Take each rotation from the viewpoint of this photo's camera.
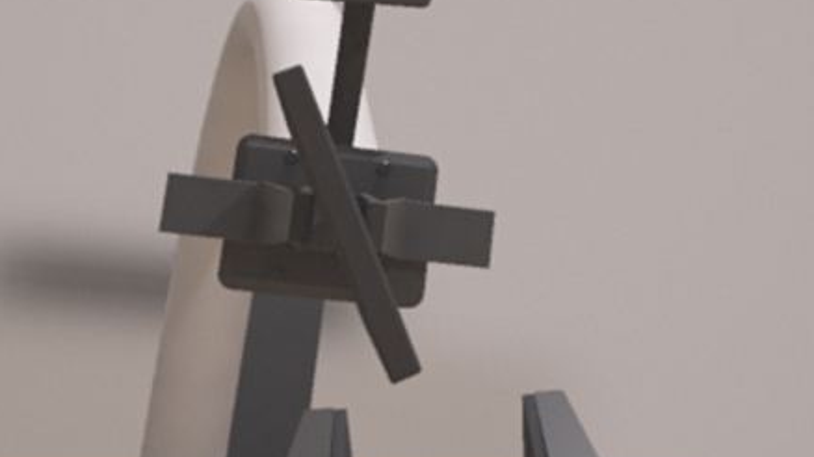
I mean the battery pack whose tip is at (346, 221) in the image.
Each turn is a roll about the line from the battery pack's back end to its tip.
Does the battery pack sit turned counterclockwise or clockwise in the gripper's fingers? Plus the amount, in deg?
counterclockwise, 29 degrees

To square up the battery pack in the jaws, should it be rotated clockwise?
yes
